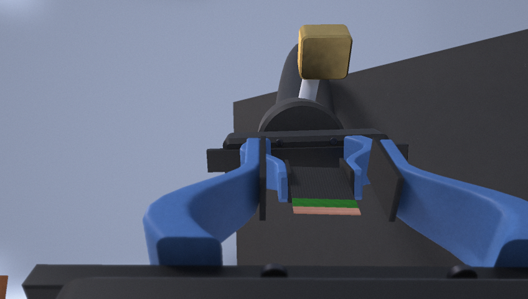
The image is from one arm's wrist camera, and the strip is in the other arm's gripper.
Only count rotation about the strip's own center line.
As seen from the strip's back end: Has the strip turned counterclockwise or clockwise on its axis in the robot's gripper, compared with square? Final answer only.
Counterclockwise

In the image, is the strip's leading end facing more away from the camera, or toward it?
Toward

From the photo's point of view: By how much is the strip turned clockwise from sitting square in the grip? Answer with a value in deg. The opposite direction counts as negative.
4
